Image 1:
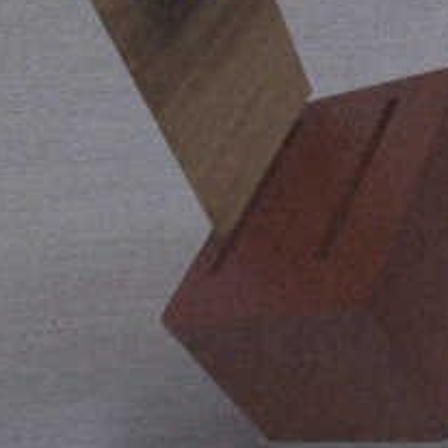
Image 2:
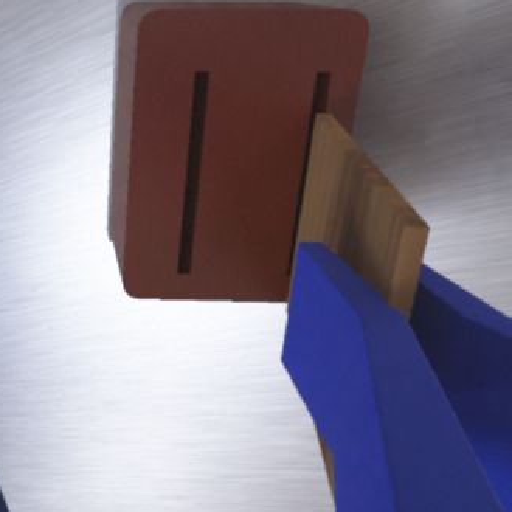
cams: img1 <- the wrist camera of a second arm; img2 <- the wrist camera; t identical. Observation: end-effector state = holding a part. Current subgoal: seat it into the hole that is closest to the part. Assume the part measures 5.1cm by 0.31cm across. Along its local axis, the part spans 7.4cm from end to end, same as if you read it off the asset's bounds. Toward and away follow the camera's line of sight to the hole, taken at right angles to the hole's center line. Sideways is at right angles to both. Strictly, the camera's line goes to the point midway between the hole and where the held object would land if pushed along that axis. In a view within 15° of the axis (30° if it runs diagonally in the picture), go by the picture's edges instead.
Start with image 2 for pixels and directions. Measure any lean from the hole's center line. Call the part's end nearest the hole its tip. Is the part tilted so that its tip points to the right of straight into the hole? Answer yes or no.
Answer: yes
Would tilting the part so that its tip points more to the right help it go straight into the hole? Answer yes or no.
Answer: no
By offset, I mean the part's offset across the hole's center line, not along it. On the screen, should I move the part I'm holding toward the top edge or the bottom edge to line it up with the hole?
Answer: top
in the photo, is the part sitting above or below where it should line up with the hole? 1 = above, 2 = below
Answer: 2
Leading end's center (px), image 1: (268, 158)
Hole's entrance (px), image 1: (259, 190)
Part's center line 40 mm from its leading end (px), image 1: (201, 11)
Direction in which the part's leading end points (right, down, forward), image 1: [0.28, 0.74, 0.61]
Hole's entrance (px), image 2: (307, 179)
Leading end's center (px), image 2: (306, 217)
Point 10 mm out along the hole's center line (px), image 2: (323, 192)
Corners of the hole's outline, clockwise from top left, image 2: (316, 71), (331, 72), (299, 276), (286, 276)
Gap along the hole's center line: 2.3 mm
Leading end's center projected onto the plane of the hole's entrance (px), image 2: (303, 214)
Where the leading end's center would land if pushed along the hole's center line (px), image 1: (273, 165)
